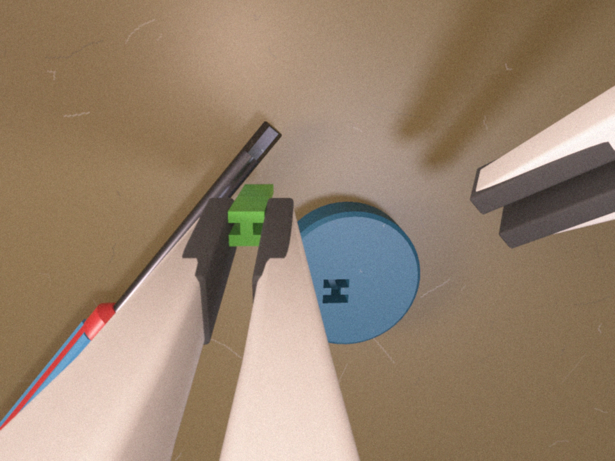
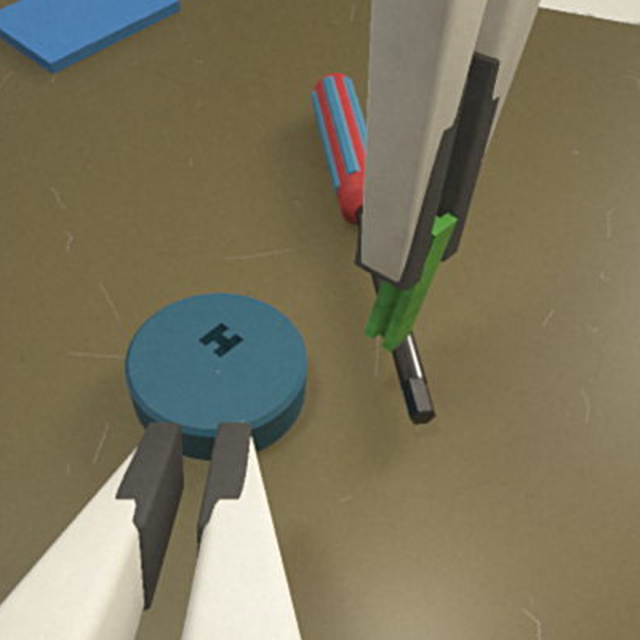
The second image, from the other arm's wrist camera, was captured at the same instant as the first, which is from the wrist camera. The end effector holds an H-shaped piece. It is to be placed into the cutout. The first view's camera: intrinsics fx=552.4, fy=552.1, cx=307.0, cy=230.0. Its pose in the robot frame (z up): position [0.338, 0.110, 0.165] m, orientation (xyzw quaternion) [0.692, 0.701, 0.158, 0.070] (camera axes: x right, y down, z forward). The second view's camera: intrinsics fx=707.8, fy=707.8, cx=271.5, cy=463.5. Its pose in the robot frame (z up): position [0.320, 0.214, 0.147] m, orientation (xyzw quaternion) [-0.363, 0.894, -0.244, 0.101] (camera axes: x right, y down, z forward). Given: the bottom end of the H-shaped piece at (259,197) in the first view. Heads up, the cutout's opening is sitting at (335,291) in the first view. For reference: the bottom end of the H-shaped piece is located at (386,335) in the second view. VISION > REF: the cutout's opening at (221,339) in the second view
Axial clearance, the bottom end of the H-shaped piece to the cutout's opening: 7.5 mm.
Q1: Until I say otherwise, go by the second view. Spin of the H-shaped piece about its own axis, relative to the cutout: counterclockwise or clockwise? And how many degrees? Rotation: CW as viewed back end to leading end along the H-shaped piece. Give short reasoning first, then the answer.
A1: Across its leading end, its midline runs from (373,326) to (399,344)
Matched to the cutout, that would run from (374,325) to (399,344)
So it's rolled about 2° counterclockwise
So: 2 degrees counterclockwise
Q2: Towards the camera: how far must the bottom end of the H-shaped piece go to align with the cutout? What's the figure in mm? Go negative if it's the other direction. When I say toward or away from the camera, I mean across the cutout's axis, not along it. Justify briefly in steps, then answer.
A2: The second view: leading end at (386,335), cutout at (221,339)
The first view: leading end at (259,197), cutout at (335,291)
Let g be the gap along the axis, d the offset away from the second view's camera, and s the offset to the right in the second view
s ≈ 39.6 mm
In the second view it looks -2.2 mm out along the axis: 0.65 g + 0.75 d - 0.13 s = -2.2
In the first view it looks -9.8 mm across the axis (right is positive): -0.95 d - 0.31 s = -9.8
Solving: g = 7.5 mm, d = -2.6 mm
So: -2.6
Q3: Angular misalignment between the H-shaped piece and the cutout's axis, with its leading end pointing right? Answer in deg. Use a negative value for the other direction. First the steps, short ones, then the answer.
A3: Leading end at (386,335)
10 mm back along its center line: (398,303)
If it were straight, that would be at (392,305)
The difference has a component of 5.8 px right
At about 4.52 px/mm, that's 5.8 / 4.52 = 1.3 mm
Its back end leans asin(1.3 / 10) = 7° that way, so its leading end points left
So: -7
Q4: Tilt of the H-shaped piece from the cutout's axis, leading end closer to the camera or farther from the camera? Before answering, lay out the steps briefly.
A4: If it were straight, the H-shaped piece would be seen about 42° from end-on
It's seen about 46° from end-on
Its back end leans 46 - 42 = 4° farther from the camera, so its leading end points closer to the camera
So: Closer
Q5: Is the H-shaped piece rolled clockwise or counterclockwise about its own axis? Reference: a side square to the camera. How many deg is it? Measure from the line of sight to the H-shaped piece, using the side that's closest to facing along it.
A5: 22 degrees clockwise
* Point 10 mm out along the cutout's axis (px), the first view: (341,305)
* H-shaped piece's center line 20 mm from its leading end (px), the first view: (252,214)
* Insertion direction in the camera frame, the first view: [-0.12, -0.32, 0.94]
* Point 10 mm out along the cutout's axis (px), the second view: (218,311)
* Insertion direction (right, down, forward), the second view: [0.00, 0.51, 0.86]
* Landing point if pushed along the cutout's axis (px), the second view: (382,355)
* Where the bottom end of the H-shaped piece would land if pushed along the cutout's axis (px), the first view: (258,190)
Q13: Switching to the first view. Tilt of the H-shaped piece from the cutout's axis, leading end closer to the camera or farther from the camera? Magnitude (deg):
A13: 6 degrees farther
